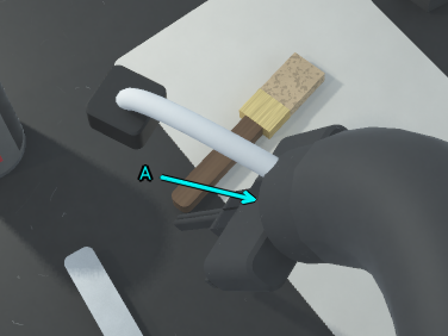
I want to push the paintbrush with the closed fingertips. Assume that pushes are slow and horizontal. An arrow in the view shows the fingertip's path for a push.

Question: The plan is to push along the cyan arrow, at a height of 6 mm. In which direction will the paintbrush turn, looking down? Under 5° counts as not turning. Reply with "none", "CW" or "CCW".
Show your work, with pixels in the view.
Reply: The push goes from (162, 177) to (253, 199).
In the view, it goes mostly right.
The center of mass is at (253, 125).
The push's line passes below the center of mass.
Pushing right, below the center of mass, turns it counterclockwise.
Answer: CCW
